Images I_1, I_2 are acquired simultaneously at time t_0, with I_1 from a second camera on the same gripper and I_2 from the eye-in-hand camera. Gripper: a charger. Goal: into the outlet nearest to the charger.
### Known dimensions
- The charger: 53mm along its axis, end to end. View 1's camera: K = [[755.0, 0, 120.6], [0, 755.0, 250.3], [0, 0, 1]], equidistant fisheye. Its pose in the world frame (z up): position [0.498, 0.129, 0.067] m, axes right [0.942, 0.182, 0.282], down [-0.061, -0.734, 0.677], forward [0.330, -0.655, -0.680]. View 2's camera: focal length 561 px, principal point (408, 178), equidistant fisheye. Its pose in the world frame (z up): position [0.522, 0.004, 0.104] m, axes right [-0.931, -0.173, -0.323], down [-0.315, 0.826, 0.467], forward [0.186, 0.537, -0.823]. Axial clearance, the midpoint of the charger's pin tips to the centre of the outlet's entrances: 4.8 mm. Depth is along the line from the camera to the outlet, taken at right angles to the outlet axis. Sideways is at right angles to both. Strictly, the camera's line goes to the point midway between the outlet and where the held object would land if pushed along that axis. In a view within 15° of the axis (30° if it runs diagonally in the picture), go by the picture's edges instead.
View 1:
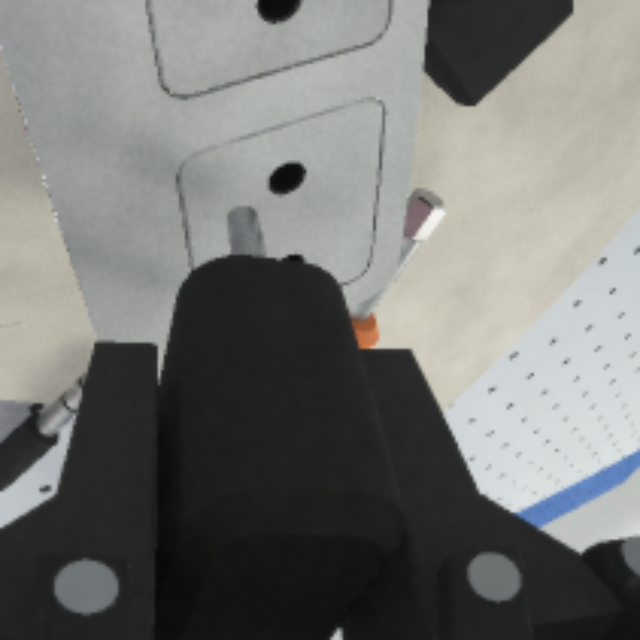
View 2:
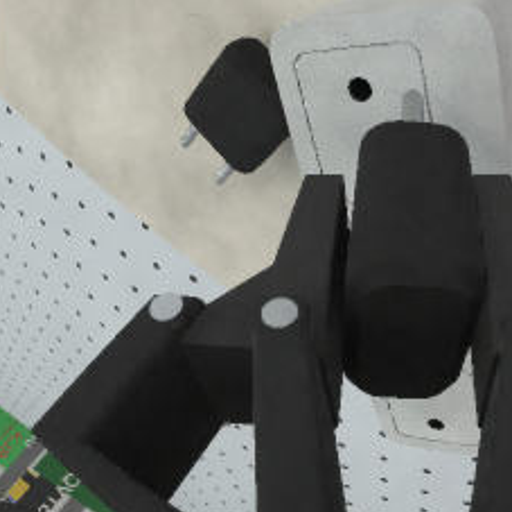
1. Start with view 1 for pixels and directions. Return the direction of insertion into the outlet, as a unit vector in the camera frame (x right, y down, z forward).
[-0.28, -0.68, 0.68]
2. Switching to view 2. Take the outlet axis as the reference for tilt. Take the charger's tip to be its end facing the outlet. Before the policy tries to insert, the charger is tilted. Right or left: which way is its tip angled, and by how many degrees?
Left, 21 degrees
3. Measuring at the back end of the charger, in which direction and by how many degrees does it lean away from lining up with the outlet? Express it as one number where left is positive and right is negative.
-21°
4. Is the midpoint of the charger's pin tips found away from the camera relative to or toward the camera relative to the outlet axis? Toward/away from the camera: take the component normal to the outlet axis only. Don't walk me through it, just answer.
Toward
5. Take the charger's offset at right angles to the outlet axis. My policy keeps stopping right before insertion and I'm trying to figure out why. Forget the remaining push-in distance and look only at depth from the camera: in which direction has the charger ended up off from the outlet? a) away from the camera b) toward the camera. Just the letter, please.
b
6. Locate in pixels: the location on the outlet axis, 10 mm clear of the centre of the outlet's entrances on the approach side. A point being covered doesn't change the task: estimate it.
(350, 147)
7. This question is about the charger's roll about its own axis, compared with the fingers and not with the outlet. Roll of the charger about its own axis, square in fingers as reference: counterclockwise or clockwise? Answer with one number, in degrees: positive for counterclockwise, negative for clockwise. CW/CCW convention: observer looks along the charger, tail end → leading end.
-6
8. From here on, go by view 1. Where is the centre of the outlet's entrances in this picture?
(288, 226)
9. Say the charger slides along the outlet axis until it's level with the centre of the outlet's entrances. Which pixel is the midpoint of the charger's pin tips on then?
(216, 251)
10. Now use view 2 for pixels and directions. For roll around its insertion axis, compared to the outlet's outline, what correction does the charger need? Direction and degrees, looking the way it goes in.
Counterclockwise 18°
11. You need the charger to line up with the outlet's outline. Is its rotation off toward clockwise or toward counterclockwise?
It's off toward clockwise.
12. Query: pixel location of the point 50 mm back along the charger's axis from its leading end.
(408, 335)
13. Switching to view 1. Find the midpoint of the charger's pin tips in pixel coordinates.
(228, 274)
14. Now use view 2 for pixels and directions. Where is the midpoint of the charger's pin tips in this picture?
(408, 135)
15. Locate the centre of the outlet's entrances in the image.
(368, 129)
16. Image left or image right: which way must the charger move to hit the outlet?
Image left
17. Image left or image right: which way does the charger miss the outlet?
Image right
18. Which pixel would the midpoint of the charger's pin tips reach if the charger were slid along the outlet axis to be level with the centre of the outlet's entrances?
(415, 127)
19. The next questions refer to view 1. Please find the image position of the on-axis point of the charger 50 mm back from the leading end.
(262, 596)
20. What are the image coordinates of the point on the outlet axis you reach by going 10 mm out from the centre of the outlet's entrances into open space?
(318, 273)
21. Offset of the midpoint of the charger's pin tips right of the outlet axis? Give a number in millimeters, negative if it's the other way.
-10.8
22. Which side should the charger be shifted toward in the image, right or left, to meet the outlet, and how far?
Right, 10.8 mm
